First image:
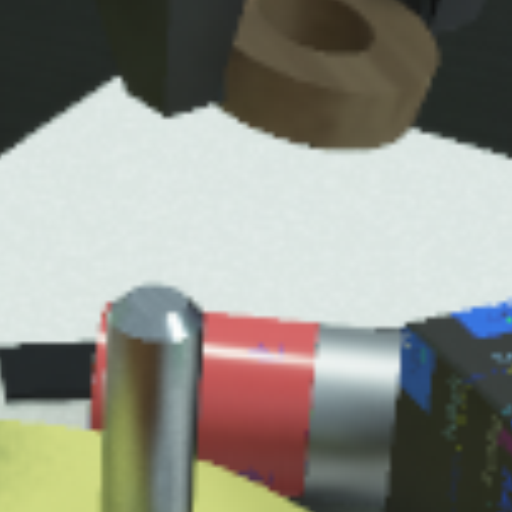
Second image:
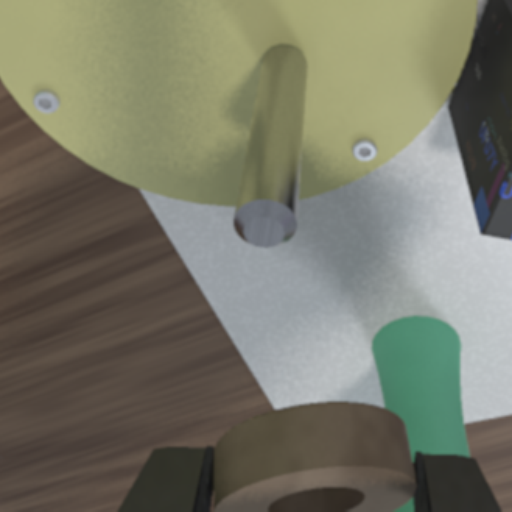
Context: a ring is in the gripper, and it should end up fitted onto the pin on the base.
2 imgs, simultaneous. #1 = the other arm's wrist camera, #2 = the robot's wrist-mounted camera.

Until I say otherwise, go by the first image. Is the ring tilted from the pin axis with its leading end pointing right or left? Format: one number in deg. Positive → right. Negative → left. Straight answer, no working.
-14
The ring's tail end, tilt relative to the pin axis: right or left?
Right
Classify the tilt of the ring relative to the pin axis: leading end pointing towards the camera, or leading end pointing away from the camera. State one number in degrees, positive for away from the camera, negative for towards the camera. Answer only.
5
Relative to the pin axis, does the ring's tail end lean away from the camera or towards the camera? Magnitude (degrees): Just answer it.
5 degrees towards
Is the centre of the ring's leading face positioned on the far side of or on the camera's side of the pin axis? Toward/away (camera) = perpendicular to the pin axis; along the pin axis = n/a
Camera's side
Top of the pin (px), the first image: (157, 300)
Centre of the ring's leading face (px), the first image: (293, 78)
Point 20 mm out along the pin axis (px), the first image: (165, 141)
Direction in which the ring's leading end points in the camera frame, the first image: [-0.21, 0.82, 0.53]
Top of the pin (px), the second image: (264, 232)
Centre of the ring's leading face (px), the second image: (310, 441)
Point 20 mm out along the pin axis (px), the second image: (251, 334)
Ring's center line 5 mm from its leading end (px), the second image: (314, 482)
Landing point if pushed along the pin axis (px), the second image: (316, 275)
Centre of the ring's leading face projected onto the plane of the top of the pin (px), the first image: (275, 316)
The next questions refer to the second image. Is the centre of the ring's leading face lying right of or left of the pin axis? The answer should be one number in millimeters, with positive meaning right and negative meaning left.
9.5
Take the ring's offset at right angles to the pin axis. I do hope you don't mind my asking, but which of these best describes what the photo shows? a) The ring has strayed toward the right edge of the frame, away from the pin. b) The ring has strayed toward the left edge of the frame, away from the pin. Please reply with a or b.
a
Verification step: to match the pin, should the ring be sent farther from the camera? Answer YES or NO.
NO
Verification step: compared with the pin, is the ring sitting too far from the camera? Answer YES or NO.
YES
